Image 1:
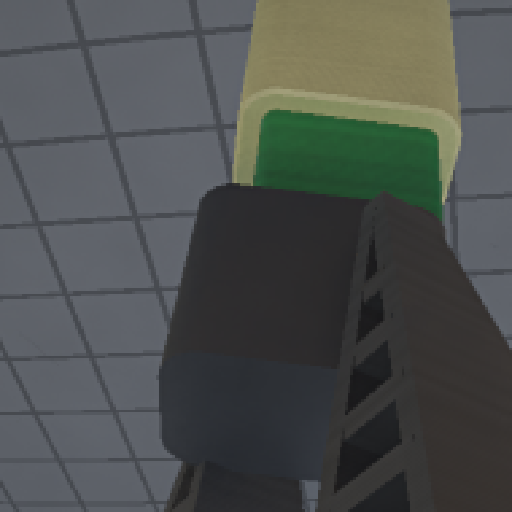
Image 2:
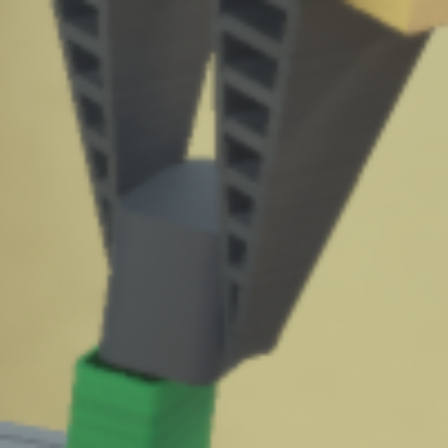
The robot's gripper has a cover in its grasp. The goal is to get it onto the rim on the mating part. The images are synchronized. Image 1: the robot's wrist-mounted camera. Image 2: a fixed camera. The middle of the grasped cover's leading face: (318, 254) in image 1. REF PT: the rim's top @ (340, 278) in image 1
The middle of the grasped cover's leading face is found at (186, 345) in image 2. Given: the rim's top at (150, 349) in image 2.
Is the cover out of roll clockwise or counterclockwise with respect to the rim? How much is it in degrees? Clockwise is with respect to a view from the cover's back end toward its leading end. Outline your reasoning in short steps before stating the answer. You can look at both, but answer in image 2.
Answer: Across its leading end, its midline runs from (127, 329) to (246, 361)
Matched to the rim, that would run from (128, 328) to (245, 361)
So it's rolled about 2° counterclockwise
Final answer: counterclockwise, 2°
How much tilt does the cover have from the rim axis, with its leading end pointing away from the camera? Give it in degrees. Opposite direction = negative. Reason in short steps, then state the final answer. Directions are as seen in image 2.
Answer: Leading end at (186, 345)
20 mm back along its center line: (205, 223)
If it were straight, that would be at (202, 224)
The difference has a component of 2.2 px away from the camera
At about 2.7 px/mm, that's 2.2 / 2.7 = 0.8 mm
Its back end leans asin(0.8 / 20) = 2° that way, so its leading end points towards the camera
Final answer: -2
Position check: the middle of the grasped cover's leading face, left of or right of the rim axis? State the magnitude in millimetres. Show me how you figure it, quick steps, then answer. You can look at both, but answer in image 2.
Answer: Leading end at (186, 345), rim at (150, 349)
Gap along the axis ≈ 0.8 mm
Pushed straight on, it lands at (186, 349)
Its miss has a component of 35.7 px right
Scale that way ≈ 6.77 px/mm
Offset = 35.7 / 6.77 = 5.3 mm
Final answer: right, 5.3 mm
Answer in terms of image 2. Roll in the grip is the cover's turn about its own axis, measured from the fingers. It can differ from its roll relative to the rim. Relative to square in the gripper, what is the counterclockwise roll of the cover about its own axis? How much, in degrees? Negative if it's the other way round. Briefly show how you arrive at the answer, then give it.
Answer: Across its leading end, its midline runs from (127, 329) to (246, 361)
Square in the fingers, that would run from (148, 321) to (225, 369)
So it's rolled about 29° counterclockwise
Final answer: 29
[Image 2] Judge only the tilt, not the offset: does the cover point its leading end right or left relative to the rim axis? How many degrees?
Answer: left, 1°
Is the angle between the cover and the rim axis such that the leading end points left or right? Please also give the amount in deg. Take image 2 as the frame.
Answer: left, 1°
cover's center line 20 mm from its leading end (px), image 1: (301, 389)
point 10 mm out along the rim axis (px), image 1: (337, 342)
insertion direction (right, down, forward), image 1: [0.03, -0.73, 0.68]
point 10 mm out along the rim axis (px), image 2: (157, 290)
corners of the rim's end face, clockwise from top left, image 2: (69, 364), (142, 310), (229, 335), (158, 390)
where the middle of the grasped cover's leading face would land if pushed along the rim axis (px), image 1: (318, 250)
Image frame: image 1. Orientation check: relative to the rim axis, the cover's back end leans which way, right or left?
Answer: left
